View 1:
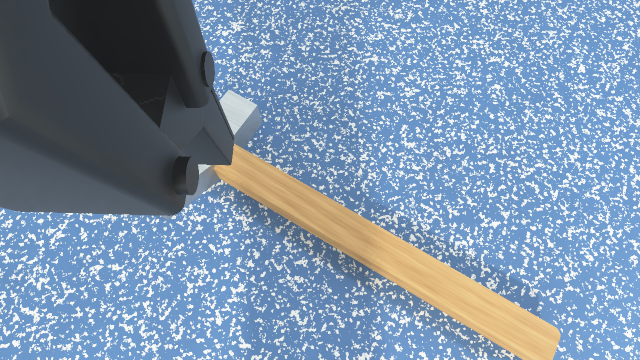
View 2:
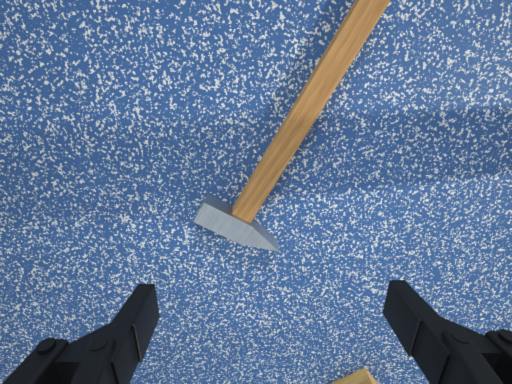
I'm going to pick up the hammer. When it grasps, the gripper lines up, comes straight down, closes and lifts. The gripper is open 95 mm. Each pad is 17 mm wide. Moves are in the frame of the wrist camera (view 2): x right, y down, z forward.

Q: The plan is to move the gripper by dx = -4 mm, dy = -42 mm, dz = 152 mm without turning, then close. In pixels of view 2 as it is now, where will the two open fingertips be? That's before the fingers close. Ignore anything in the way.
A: (210, 194) and (306, 194)

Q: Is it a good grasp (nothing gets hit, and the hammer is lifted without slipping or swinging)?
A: No
